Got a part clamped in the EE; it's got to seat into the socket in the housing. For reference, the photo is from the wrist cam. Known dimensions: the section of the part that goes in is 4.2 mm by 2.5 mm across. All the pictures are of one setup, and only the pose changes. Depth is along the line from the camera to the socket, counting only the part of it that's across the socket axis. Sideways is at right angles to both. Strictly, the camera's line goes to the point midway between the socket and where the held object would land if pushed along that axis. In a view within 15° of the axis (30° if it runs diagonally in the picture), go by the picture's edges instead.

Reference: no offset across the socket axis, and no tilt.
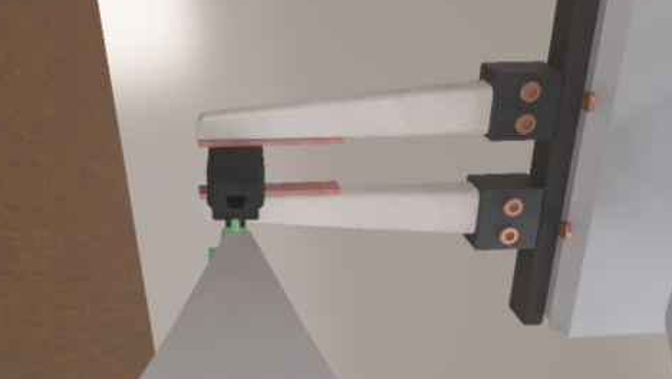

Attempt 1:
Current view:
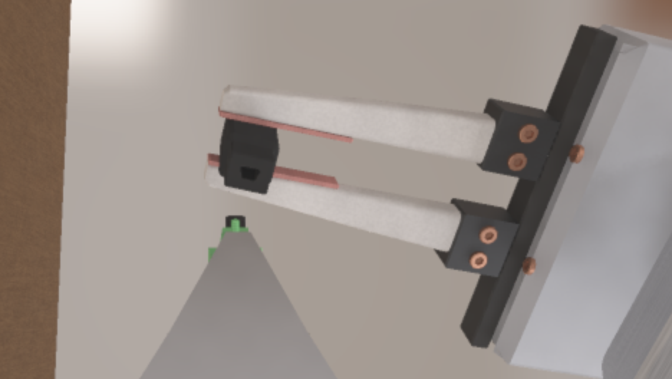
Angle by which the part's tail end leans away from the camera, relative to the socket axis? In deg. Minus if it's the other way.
0.0
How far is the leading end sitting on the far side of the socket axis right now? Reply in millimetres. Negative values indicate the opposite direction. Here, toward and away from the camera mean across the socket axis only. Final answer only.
+2.0
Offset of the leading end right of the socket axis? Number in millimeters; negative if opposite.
-3.3
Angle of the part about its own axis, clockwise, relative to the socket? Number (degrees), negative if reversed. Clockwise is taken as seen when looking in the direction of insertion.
-13.0
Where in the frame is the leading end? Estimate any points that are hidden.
[235, 220]

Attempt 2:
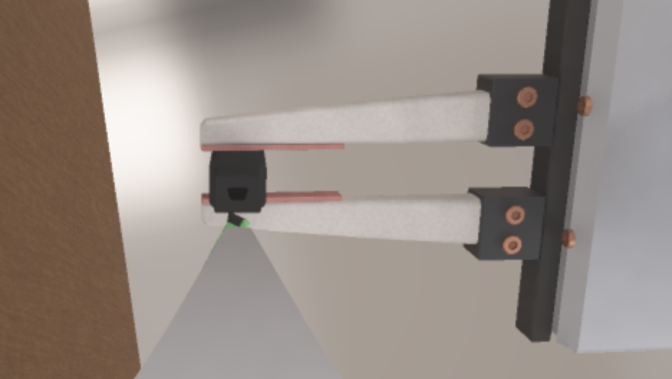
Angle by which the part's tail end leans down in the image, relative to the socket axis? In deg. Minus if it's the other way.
+8.1
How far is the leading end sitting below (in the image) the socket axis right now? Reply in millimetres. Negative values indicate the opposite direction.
+2.8
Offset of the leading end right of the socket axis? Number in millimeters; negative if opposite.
-0.4
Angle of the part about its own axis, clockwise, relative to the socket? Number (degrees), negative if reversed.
+26.3
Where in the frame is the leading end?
[235, 219]

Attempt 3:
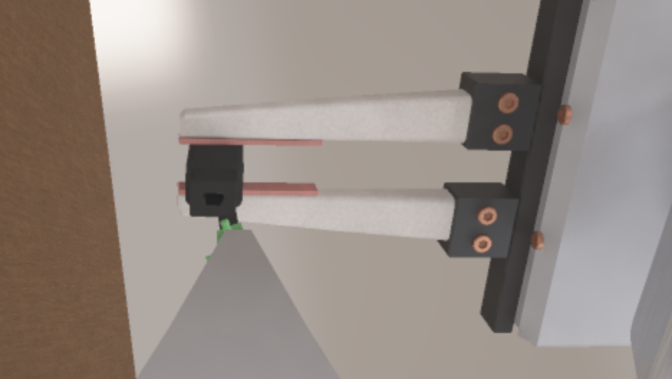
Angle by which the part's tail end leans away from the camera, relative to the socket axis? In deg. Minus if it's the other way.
+0.4
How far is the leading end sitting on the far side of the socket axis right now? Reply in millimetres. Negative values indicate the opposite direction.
-0.6
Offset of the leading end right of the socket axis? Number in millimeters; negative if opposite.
+3.6
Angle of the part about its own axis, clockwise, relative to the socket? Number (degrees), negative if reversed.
-22.4
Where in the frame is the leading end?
[228, 218]

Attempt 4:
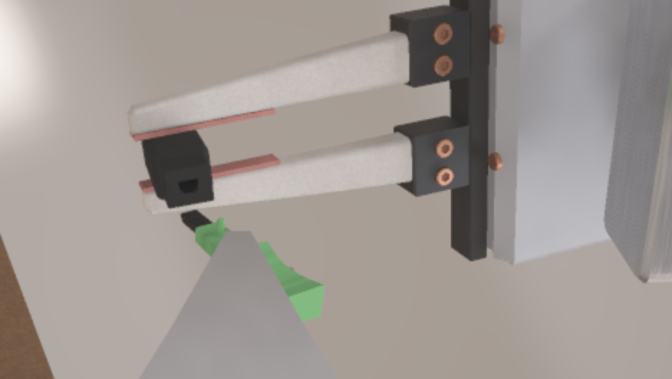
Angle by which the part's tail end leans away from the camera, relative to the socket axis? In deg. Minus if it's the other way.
+15.9
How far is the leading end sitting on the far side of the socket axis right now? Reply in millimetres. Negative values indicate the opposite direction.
+1.2
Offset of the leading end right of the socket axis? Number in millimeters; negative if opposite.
-2.9
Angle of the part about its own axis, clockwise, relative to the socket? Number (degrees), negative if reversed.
+6.5
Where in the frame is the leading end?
[187, 215]
